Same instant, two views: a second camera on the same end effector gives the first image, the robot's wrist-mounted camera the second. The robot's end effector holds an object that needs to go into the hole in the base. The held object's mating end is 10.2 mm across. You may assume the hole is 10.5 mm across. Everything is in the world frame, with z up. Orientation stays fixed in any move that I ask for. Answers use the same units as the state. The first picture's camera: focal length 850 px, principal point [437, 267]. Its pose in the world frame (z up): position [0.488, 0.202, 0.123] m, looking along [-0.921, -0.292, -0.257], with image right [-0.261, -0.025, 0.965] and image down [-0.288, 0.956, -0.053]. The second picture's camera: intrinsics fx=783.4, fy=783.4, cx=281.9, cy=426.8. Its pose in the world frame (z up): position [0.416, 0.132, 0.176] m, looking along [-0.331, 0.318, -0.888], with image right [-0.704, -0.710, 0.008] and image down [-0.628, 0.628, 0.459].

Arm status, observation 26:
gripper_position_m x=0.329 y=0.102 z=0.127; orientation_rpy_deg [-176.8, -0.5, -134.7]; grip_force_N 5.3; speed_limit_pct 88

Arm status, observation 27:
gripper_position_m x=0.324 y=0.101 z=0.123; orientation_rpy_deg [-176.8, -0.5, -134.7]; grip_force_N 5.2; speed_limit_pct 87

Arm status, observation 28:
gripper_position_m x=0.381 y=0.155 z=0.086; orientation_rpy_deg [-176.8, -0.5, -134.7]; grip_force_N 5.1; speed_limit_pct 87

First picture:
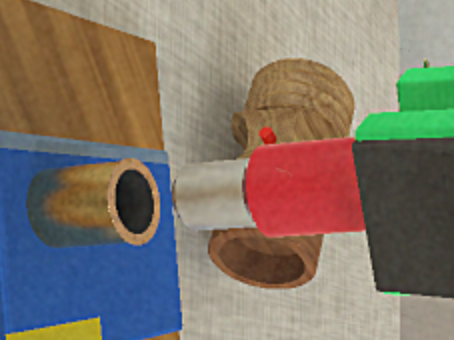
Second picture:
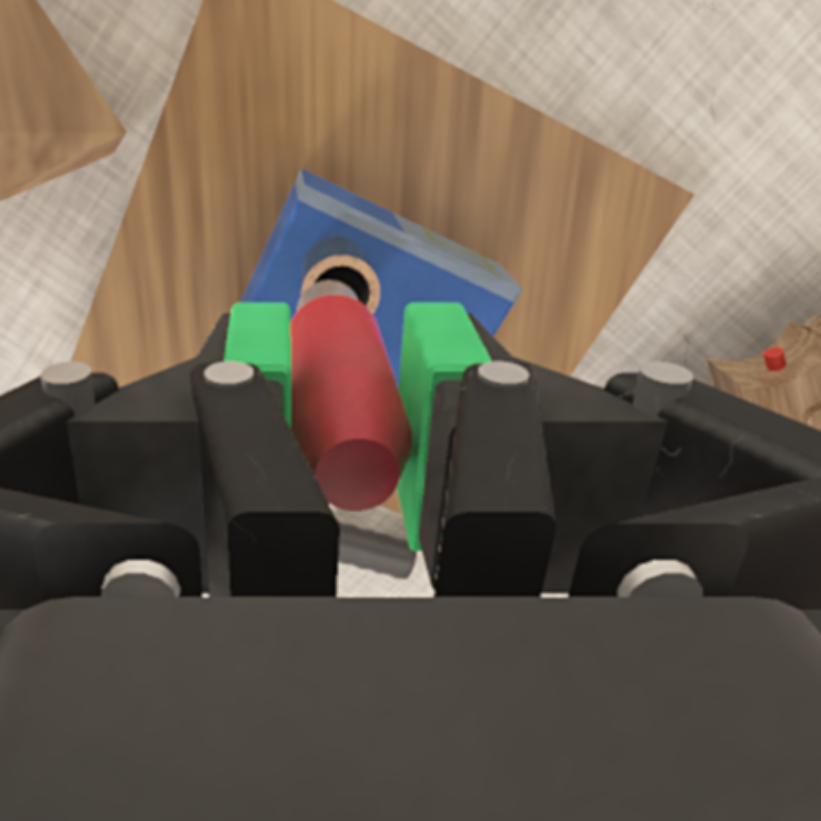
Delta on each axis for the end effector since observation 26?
x=0.052 y=0.053 z=-0.041
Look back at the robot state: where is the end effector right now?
x=0.381 y=0.155 z=0.086
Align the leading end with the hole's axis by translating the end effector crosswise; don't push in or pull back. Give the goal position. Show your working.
Now at x=0.381 y=0.155 z=0.086
Move by x=-0.003 y=-0.001 z=0.000
x: 0.381 - 0.003 = 0.378
y: 0.155 - 0.001 = 0.154
z: 0.086 + 0.000 = 0.086
=> x=0.378 y=0.154 z=0.086
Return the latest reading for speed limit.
87%
